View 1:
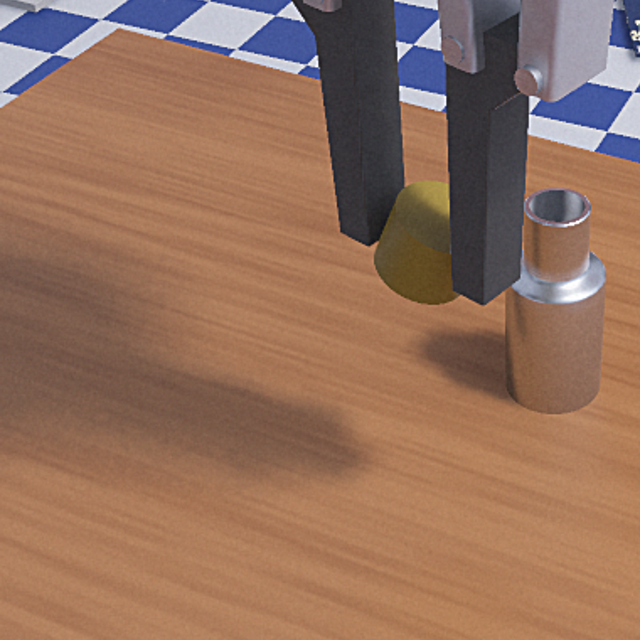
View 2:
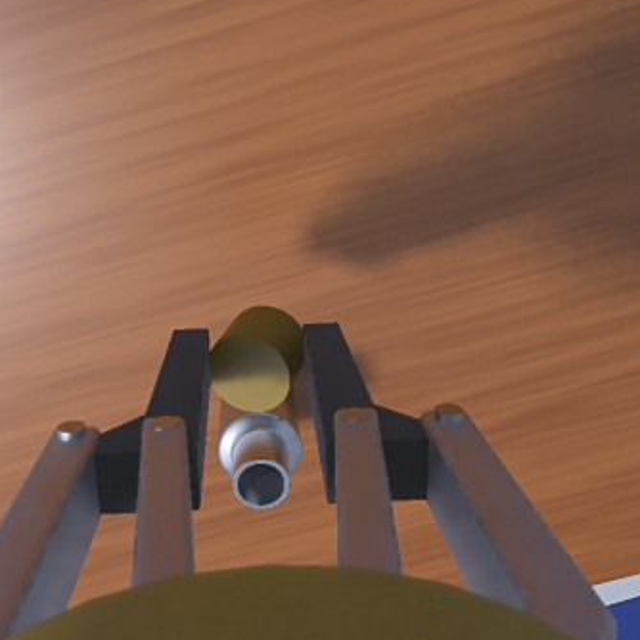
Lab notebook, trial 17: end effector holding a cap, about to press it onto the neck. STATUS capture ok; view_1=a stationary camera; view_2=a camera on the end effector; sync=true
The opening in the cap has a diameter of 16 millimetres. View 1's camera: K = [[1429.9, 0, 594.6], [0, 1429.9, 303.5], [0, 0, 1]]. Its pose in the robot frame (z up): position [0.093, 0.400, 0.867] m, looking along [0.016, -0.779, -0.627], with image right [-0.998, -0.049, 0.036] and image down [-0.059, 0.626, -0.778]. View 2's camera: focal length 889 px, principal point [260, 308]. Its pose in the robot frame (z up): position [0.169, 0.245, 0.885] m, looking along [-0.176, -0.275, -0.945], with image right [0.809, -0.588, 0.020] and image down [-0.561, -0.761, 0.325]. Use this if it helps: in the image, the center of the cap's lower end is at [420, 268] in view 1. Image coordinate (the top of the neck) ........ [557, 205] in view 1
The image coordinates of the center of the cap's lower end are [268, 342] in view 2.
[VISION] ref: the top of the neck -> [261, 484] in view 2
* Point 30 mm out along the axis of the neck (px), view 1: [560, 81]
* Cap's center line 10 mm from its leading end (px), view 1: [436, 233]
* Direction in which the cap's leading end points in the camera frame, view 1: [-0.38, 0.65, 0.66]
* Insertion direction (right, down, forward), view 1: [-0.04, 0.78, 0.63]
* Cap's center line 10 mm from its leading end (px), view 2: [254, 363]
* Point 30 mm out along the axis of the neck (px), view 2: [264, 557]
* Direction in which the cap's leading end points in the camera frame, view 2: [0.32, -0.43, 0.85]
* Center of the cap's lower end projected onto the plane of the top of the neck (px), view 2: [268, 334]
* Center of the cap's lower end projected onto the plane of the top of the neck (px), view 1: [421, 288]
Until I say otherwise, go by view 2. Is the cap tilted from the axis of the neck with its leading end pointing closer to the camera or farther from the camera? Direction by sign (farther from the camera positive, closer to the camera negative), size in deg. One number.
-7
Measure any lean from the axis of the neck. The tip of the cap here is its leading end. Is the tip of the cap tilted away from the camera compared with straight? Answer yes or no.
no
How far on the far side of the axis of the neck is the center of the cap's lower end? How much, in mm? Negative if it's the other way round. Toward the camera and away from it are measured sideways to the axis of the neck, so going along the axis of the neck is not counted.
-38.9
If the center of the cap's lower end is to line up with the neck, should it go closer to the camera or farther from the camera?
Farther
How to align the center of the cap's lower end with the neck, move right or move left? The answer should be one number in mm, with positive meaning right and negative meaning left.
-3.7
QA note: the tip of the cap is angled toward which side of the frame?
Right
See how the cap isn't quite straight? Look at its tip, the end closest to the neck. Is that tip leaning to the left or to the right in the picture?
Right
